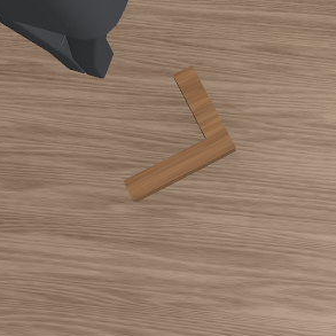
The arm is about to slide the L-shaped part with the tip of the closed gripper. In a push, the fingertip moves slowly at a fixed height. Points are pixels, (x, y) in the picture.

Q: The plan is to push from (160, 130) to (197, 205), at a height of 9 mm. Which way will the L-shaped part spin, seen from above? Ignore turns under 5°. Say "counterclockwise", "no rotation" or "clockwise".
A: counterclockwise
